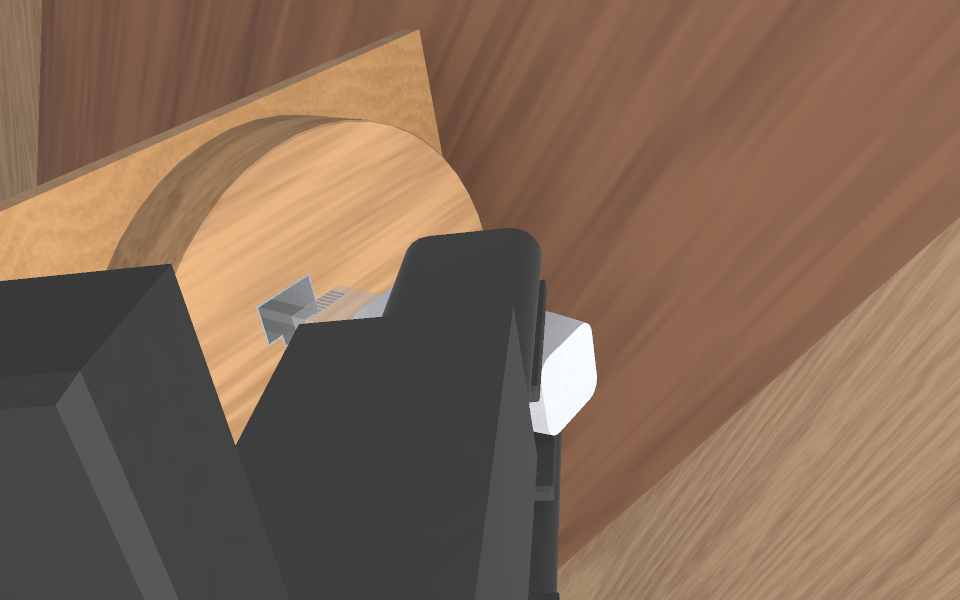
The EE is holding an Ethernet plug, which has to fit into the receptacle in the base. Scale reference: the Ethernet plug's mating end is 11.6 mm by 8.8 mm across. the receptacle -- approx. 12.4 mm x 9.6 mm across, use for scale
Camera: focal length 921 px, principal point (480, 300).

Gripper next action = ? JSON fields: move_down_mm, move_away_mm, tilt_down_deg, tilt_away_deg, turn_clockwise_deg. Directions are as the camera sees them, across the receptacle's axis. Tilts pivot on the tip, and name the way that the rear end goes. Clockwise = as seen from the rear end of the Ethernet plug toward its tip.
{"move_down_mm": 0.0, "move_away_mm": 0.0, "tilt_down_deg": 0, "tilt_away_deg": 0, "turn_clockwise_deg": 0}
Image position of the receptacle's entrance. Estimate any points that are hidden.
(288, 309)
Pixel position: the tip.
(318, 316)
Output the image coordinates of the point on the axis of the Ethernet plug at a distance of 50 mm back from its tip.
(565, 377)
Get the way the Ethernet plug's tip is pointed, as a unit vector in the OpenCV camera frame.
[-0.81, -0.16, 0.57]
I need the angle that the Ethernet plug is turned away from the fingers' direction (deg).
60°
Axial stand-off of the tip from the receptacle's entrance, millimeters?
7.6 mm
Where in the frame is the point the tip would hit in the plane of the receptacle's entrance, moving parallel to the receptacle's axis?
(289, 309)
